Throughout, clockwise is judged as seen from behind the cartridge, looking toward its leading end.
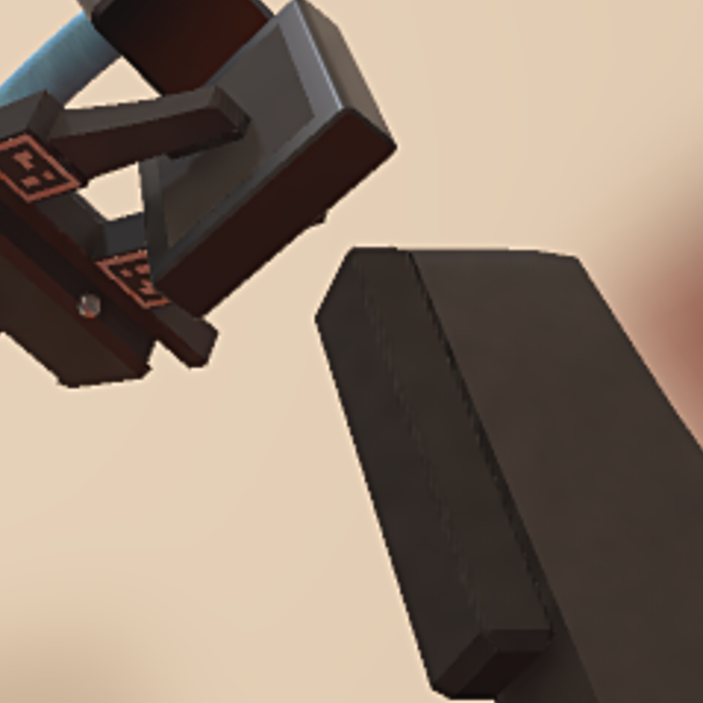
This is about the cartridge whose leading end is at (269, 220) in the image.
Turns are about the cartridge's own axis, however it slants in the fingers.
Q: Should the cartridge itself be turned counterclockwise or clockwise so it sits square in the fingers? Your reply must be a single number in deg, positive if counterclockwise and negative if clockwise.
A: 7.0
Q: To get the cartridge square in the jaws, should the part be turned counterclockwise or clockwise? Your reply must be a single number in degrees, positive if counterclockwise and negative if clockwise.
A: 7.0
